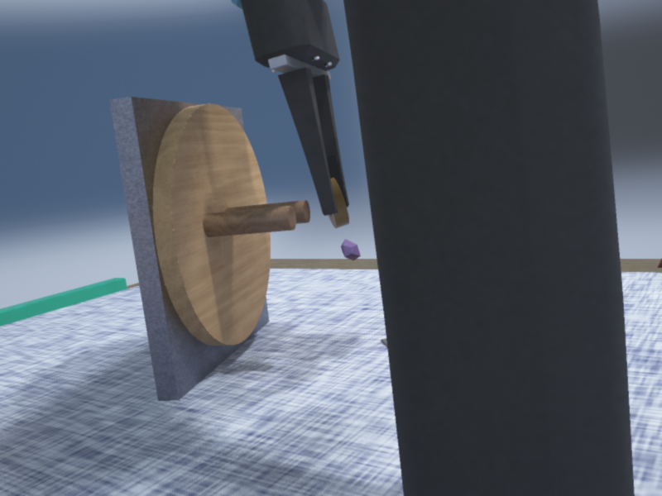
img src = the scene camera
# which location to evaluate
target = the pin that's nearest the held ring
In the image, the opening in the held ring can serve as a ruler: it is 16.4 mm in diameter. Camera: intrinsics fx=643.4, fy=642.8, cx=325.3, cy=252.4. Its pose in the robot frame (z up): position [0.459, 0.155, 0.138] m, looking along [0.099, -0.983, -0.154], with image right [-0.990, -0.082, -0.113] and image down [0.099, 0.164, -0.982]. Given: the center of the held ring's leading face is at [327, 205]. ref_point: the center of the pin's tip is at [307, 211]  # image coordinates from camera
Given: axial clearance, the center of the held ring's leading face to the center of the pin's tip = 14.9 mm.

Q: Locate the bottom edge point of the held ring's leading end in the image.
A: [335, 228]
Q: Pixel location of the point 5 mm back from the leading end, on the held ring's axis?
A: [334, 203]
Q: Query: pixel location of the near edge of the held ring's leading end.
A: [330, 202]
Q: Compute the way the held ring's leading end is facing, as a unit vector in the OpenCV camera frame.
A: [-0.94, 0.33, -0.11]
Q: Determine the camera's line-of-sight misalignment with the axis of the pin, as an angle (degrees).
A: 74 deg
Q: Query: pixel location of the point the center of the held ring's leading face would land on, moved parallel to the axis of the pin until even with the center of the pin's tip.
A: [306, 207]
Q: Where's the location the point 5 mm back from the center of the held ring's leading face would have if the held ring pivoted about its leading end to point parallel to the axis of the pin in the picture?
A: [335, 204]
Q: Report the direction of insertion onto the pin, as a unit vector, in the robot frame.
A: [0.99, -0.16, 0.00]
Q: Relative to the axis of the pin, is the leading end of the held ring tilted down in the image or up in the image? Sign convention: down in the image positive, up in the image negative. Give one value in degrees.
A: 13
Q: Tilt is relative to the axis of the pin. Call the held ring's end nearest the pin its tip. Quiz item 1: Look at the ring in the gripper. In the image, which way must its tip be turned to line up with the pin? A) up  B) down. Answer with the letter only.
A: A
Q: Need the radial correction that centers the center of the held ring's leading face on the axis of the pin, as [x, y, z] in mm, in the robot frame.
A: [0.0, 0.0, -2.7]
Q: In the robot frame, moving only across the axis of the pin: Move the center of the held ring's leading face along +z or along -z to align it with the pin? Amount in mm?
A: -z, 2.7 mm
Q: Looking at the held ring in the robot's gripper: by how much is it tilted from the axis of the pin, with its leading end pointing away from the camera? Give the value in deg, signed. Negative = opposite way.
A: -22
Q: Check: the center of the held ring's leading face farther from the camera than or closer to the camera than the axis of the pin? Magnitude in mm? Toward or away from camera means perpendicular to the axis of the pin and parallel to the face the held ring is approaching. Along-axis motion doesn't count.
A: Hard to tell from this view: somewhere between 3.0 mm closer and 7.0 mm farther. I'd look again from closer, or from another side.
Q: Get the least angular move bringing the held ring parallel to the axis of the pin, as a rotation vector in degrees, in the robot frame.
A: [-2, -12, -23]
